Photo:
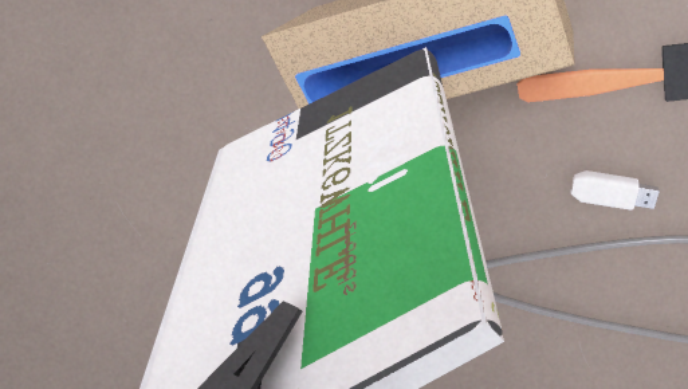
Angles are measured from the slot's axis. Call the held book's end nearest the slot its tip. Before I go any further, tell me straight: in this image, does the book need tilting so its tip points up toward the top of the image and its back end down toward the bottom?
No

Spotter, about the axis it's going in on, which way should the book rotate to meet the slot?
Clockwise

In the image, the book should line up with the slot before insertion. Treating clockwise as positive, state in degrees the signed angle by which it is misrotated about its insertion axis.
-6°

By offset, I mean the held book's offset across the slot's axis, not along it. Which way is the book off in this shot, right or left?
It's off to the left.

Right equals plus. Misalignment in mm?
-24.5 mm

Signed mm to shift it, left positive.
-24.5 mm

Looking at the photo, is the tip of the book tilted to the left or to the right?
To the left.

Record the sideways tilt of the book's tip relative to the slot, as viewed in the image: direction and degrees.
Left, 19°

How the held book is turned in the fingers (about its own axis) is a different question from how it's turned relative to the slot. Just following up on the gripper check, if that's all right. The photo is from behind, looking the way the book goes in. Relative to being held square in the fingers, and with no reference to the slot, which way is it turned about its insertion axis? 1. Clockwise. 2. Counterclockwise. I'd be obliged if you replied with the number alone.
1

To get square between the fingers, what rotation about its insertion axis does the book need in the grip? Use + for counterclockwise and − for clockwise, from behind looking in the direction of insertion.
32°

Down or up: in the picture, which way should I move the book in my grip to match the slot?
up

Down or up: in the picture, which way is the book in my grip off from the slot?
down
